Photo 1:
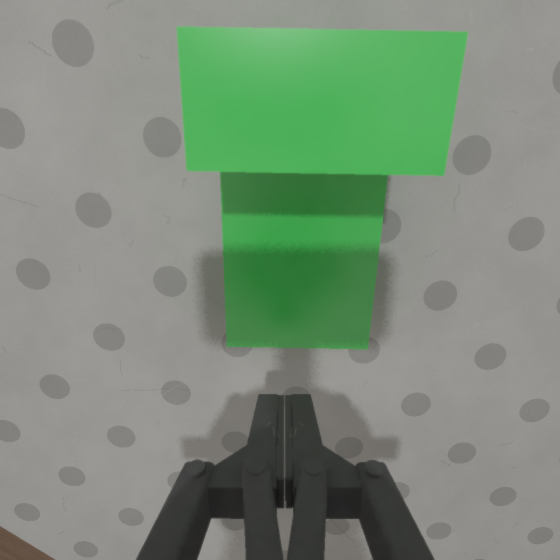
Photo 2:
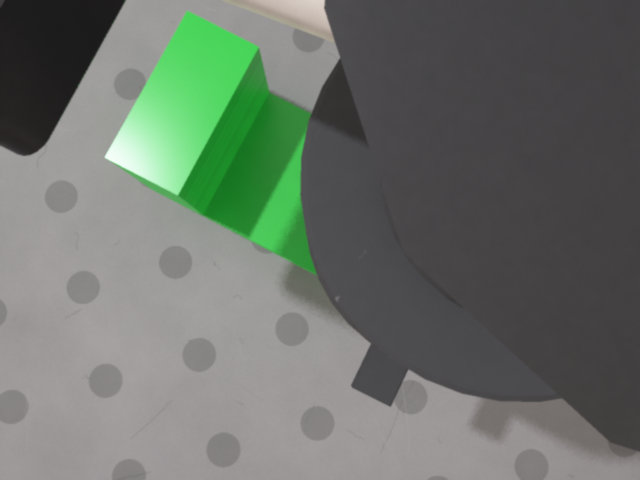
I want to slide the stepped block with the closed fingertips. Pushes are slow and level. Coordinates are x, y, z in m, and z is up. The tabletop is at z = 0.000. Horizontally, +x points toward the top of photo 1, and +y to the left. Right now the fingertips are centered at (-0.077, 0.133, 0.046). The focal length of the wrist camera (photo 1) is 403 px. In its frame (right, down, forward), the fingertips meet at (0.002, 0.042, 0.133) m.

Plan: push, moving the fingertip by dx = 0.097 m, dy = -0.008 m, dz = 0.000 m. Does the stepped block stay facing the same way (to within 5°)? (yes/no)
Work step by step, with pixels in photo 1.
The push goes from (284, 407) to (320, 83).
In photo 1, it goes mostly up.
The center of mass is at (305, 173). Projected to the push's height, it's at (309, 185).
The push's line passes through the center of mass.
Pushing up, through the center of mass, slides it with almost no turn.
Answer: yes

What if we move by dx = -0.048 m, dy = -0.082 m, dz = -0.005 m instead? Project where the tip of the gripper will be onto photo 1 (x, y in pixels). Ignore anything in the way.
(495, 501)

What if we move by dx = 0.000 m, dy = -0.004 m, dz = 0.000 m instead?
(297, 407)

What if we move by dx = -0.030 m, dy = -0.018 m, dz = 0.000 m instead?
(334, 475)
